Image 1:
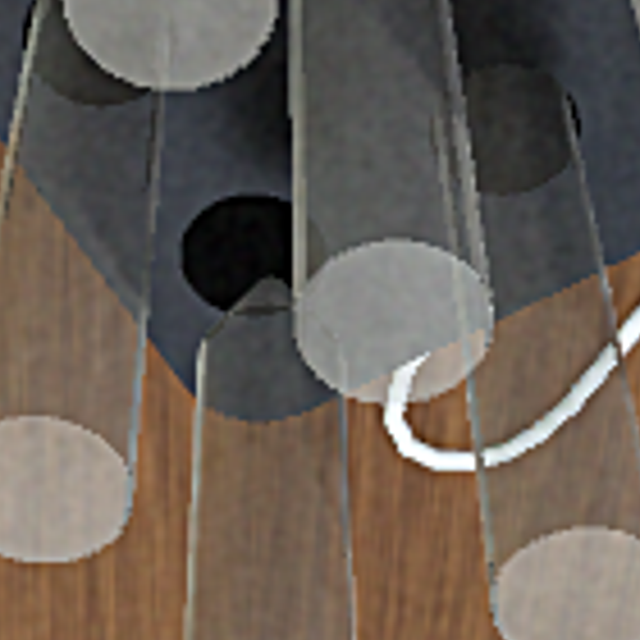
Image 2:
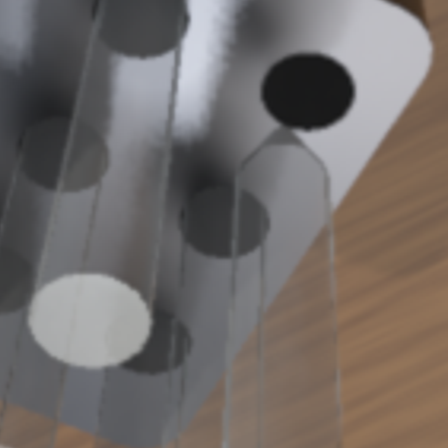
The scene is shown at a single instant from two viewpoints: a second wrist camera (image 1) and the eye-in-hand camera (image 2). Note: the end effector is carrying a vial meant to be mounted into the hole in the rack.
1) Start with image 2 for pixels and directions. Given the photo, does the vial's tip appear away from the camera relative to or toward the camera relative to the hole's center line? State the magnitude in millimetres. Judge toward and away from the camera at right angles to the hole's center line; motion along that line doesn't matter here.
0 mm

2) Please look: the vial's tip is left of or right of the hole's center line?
left

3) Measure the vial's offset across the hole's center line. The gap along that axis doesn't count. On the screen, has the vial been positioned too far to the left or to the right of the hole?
It has been positioned too far to the left.
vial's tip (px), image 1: (270,291)
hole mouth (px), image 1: (253,256)
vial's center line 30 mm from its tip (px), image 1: (270,546)
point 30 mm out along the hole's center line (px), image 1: (249,491)
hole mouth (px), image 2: (308,92)
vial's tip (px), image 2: (282,135)
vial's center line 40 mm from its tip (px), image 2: (282,372)
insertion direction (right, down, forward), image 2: [0.00, -0.47, 0.88]
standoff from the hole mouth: 9 mm
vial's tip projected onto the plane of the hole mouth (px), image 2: (282,93)
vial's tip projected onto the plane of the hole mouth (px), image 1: (271,227)

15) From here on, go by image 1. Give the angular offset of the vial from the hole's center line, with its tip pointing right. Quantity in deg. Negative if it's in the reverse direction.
0.0
